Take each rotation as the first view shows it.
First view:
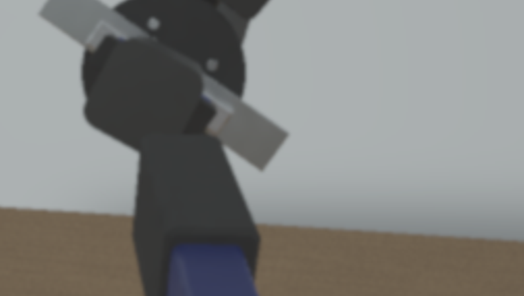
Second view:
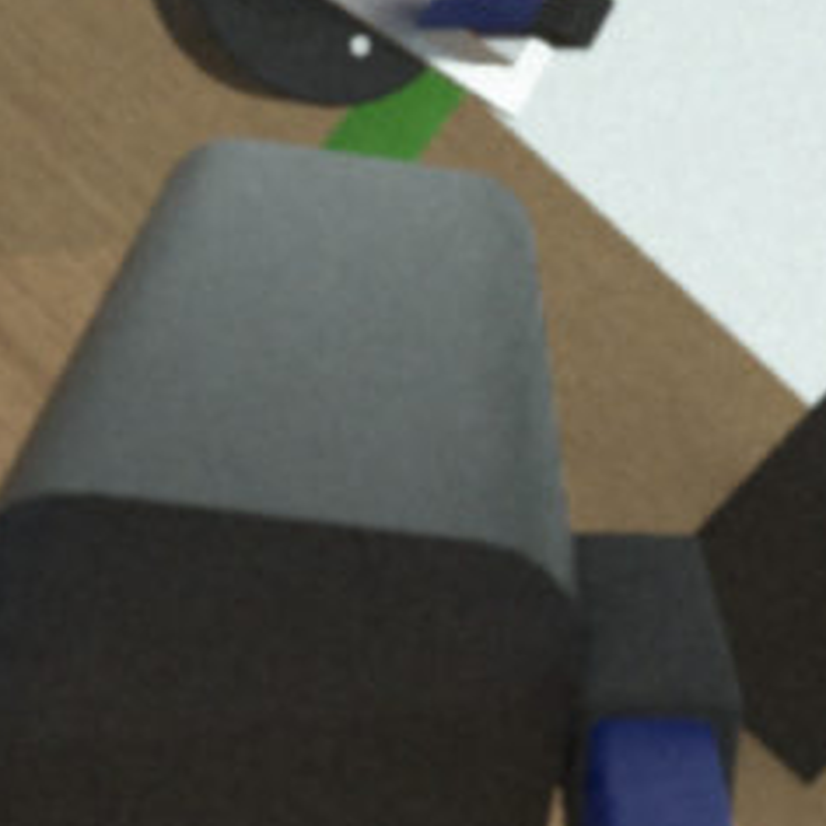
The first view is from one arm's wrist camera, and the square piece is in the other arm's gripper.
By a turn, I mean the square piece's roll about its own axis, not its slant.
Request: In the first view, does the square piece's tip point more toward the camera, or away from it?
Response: toward
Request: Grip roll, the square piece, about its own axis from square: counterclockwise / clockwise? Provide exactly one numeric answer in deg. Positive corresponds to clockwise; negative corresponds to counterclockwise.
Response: -7
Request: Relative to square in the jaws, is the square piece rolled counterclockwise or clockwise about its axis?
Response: counterclockwise
